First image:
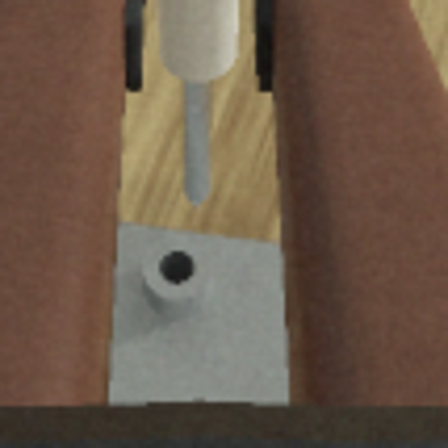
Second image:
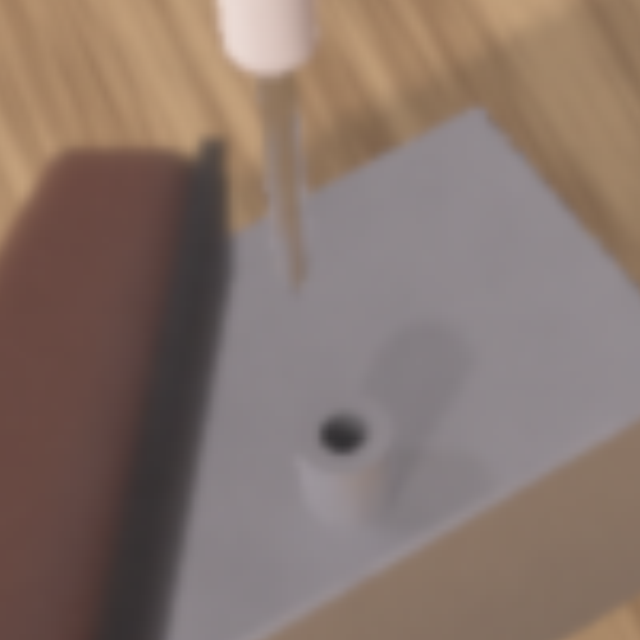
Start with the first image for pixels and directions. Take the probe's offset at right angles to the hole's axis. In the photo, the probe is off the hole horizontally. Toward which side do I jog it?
The left side
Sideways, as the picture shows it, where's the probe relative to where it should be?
Too far right
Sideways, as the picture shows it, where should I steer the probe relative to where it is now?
Further left
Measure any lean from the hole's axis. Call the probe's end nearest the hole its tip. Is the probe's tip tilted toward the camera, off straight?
Yes.
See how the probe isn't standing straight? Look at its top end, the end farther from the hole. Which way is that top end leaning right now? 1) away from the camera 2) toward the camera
1
